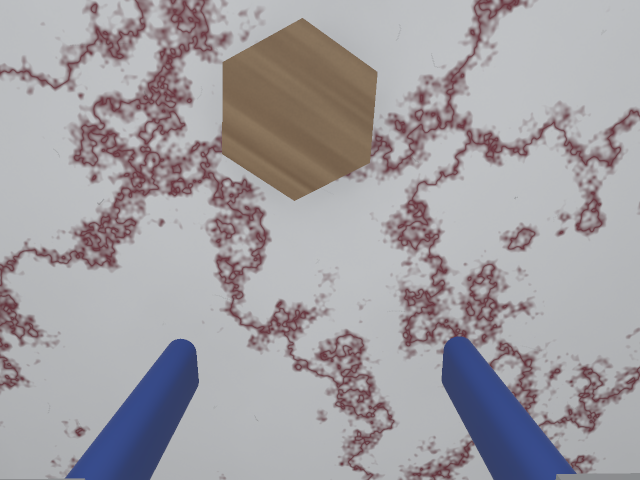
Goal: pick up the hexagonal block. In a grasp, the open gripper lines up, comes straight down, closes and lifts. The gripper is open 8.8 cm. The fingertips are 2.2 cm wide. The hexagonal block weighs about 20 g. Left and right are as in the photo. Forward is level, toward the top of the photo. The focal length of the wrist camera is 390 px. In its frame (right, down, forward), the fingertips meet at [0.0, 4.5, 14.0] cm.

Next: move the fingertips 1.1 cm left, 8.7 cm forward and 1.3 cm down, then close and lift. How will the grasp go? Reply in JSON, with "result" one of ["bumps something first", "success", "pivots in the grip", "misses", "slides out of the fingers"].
{"result": "success"}

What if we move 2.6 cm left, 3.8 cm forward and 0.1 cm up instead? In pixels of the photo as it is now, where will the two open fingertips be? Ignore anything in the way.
[112, 265] and [375, 262]
